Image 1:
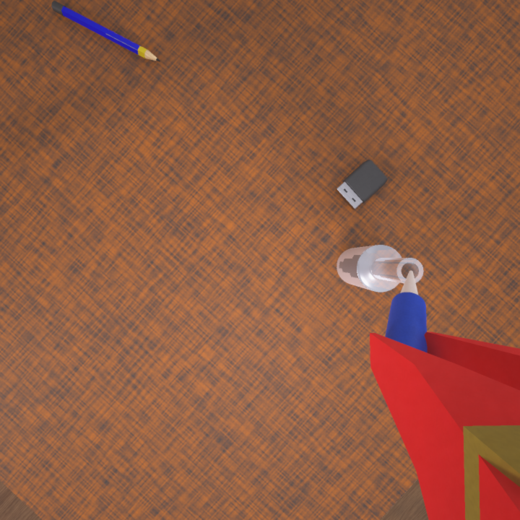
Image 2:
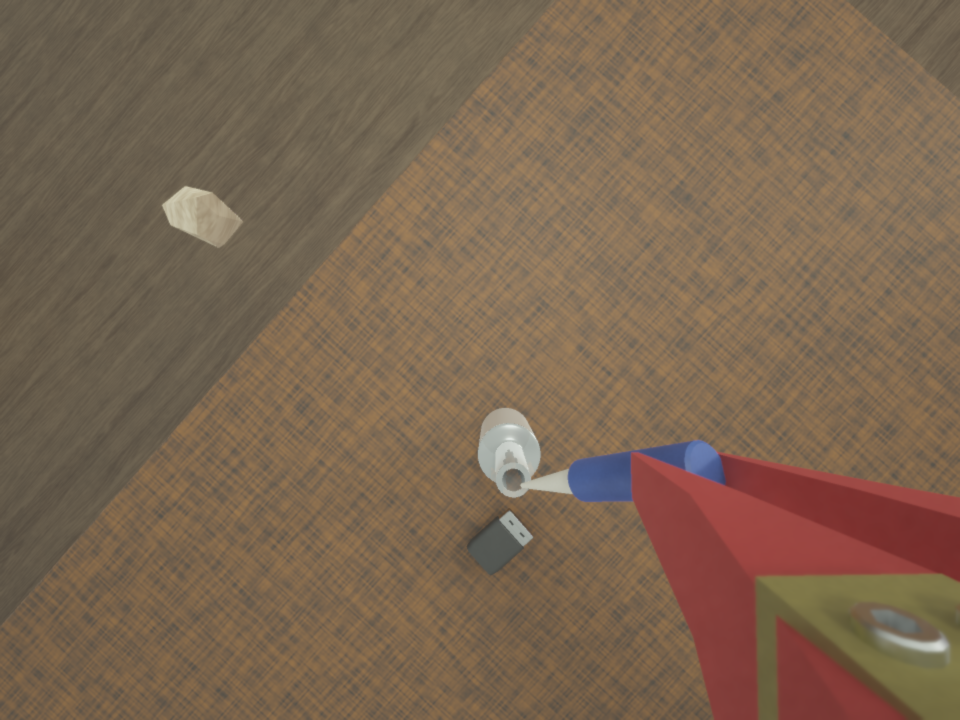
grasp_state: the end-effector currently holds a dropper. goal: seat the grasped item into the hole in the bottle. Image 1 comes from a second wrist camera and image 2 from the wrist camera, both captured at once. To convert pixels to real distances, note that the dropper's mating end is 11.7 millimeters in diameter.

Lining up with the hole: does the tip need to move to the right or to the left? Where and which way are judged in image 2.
left
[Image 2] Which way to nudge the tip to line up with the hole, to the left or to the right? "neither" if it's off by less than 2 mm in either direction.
left
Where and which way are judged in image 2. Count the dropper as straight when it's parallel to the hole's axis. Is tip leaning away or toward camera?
away
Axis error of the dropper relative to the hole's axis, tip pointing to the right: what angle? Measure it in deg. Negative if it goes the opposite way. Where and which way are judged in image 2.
-30
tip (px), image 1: (411, 272)
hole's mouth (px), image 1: (410, 271)
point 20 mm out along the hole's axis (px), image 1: (425, 272)
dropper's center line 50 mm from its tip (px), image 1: (408, 307)
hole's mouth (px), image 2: (513, 479)
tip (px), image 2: (522, 485)
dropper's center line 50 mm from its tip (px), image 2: (586, 479)
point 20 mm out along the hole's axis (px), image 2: (515, 493)
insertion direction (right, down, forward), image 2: [0.02, 0.00, 1.00]
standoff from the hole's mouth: 9.5 mm
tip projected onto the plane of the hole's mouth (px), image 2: (521, 479)
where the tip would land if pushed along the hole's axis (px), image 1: (404, 271)
